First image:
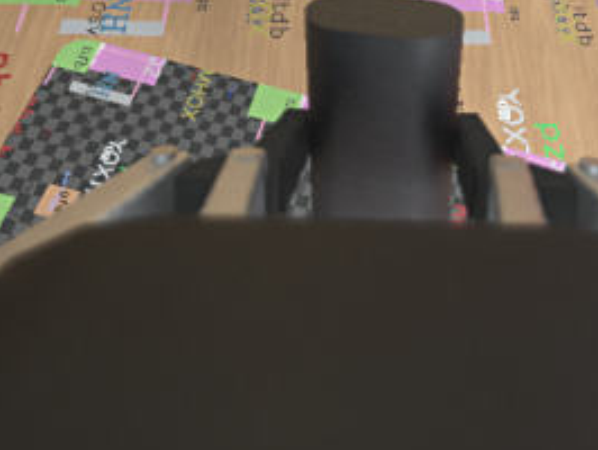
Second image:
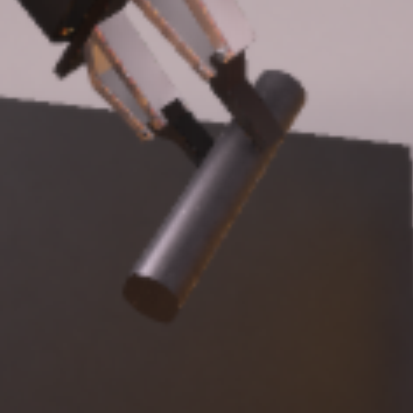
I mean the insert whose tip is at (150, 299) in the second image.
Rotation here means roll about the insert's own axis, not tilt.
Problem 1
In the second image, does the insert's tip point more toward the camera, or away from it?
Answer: toward
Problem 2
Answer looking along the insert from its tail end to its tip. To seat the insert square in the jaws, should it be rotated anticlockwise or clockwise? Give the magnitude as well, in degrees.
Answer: anticlockwise, 13.9°
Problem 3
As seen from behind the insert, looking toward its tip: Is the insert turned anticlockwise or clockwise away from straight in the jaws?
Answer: clockwise
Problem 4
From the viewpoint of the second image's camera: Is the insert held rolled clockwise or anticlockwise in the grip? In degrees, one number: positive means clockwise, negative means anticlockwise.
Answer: -13.9
